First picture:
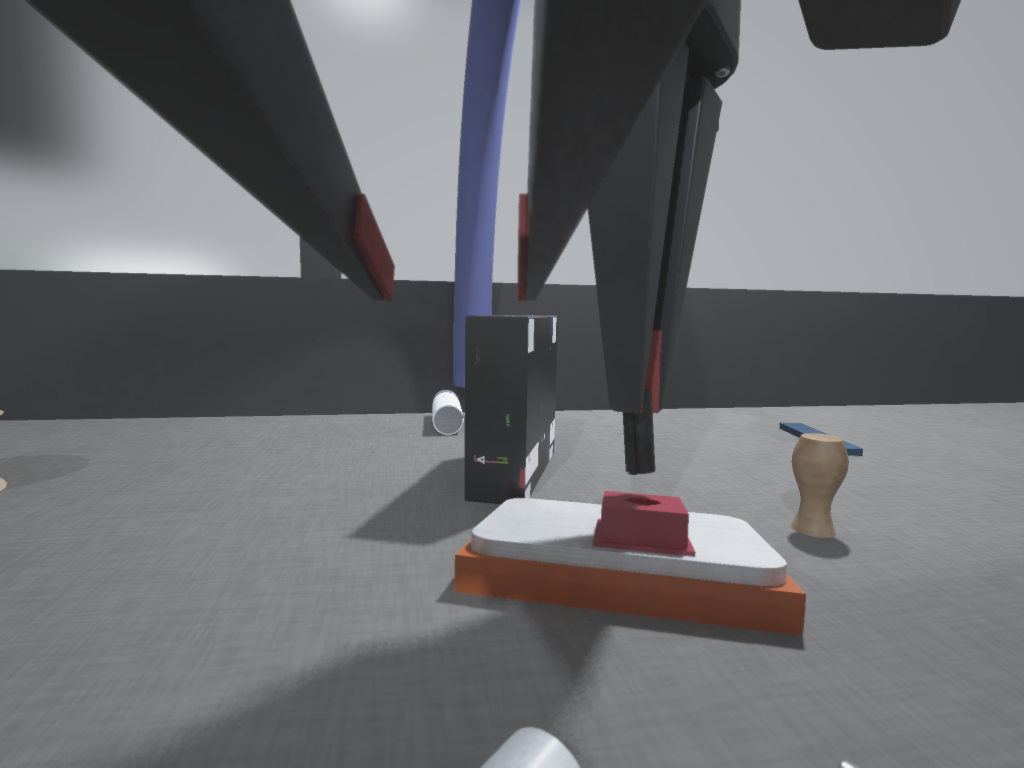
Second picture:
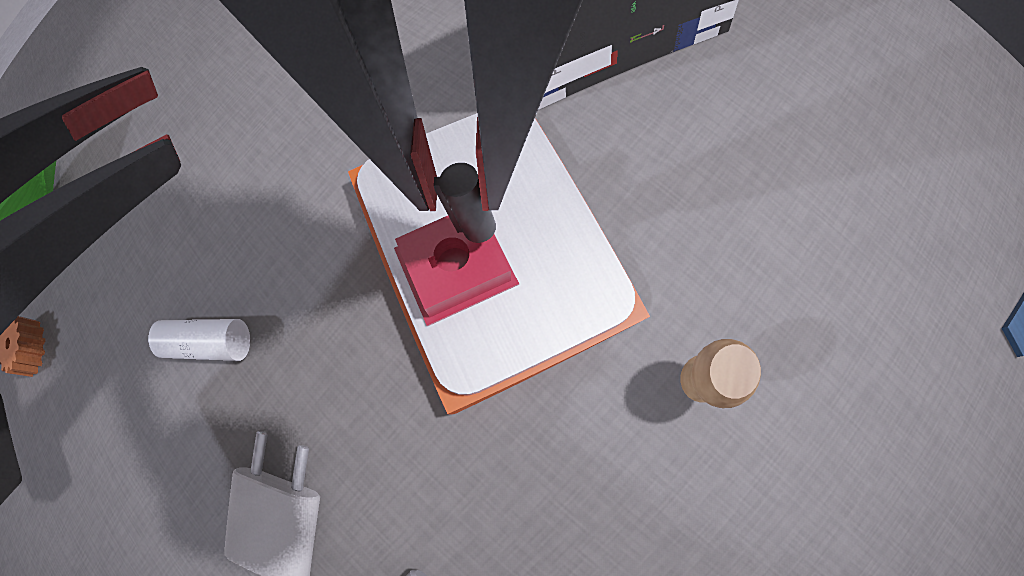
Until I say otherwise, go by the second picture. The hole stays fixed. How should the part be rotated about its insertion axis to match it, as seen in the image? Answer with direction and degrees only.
counterclockwise 25 degrees

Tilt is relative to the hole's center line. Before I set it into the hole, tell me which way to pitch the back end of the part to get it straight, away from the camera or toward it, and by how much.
Toward the camera by 4°

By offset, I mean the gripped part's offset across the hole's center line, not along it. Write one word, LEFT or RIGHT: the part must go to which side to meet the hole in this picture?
LEFT

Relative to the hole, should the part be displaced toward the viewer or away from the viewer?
Toward the viewer

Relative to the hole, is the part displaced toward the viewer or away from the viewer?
Away from the viewer

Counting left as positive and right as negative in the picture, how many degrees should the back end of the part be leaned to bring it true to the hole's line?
-7°

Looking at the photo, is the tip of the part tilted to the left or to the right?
To the right.
